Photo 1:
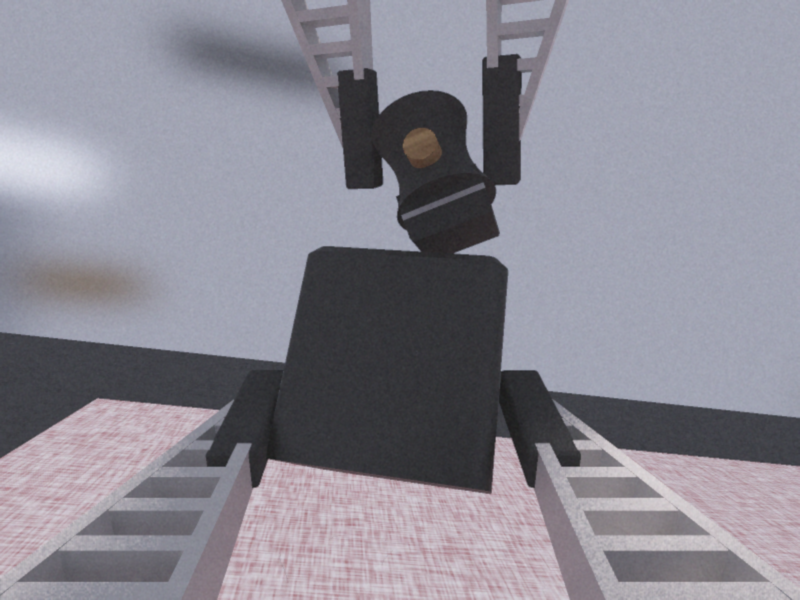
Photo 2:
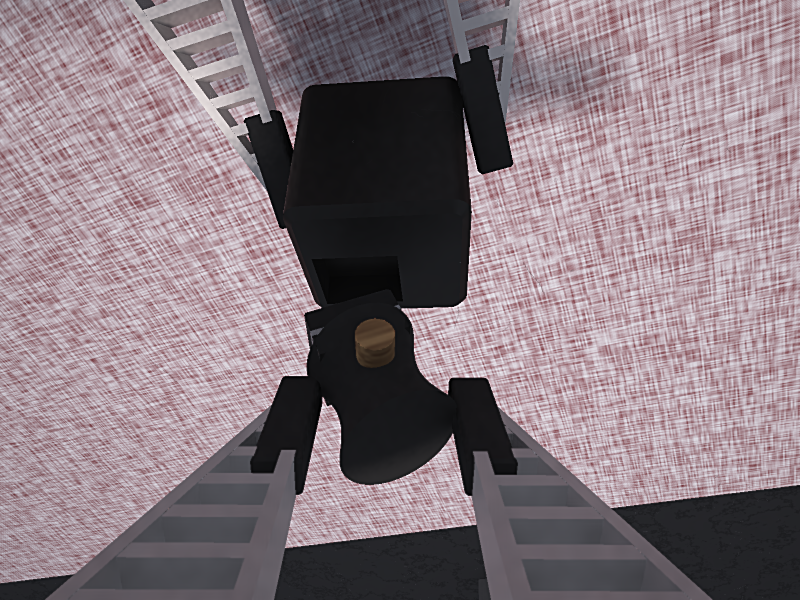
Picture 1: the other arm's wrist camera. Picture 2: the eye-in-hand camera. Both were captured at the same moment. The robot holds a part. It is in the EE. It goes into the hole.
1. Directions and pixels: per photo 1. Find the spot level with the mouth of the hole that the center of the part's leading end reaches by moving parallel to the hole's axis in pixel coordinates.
(452, 293)
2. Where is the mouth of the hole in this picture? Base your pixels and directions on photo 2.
(359, 281)
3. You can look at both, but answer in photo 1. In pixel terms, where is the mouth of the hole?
(445, 295)
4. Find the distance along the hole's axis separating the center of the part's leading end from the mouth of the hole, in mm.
13 mm
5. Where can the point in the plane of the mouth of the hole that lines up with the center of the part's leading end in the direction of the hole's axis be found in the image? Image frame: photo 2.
(352, 277)
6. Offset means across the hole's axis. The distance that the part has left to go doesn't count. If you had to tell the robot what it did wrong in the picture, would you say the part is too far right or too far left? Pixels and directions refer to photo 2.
I'd say it's too far left.
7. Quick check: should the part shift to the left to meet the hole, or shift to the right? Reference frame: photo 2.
It should shift to the right.
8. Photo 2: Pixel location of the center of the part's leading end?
(348, 327)
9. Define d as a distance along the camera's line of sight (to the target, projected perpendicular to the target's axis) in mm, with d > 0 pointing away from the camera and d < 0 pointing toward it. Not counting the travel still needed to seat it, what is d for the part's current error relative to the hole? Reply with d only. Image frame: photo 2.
-1
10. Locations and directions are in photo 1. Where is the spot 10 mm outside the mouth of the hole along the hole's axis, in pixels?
(450, 253)
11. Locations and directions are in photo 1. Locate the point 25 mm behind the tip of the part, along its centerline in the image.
(424, 143)
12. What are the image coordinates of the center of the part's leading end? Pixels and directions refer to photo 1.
(458, 239)
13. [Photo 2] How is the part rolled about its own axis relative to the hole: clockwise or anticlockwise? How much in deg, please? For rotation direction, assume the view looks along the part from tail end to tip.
clockwise, 7 degrees
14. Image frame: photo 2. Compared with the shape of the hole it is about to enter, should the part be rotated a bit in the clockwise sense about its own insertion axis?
No
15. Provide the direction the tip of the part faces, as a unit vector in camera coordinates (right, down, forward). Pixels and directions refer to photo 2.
[-0.38, -0.68, 0.62]
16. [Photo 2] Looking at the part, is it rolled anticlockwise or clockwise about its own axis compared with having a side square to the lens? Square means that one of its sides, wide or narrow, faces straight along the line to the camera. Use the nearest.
clockwise
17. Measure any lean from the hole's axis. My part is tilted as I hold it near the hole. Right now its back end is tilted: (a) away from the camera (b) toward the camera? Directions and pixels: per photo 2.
b
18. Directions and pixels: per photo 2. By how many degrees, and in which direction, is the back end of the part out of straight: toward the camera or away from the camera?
12°, toward the camera
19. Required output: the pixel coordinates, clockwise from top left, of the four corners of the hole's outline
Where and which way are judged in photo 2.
(311, 259), (397, 255), (403, 301), (327, 304)
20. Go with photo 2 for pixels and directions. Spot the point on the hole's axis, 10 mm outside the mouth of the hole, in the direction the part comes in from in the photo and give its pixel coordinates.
(357, 319)
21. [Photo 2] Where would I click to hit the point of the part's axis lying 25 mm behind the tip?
(393, 426)
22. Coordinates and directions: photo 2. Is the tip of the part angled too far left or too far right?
Too far left
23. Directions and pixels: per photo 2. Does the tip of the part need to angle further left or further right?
Further right
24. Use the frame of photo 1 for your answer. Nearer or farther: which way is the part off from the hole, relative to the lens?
Nearer
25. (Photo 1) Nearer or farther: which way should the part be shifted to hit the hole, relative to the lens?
Farther
